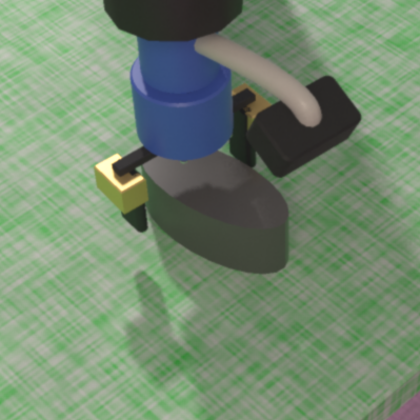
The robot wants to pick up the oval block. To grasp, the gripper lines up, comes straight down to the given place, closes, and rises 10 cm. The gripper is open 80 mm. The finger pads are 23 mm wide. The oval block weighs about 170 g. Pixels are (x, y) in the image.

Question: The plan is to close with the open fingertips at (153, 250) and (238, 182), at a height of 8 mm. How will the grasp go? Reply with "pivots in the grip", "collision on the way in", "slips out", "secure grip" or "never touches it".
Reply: secure grip
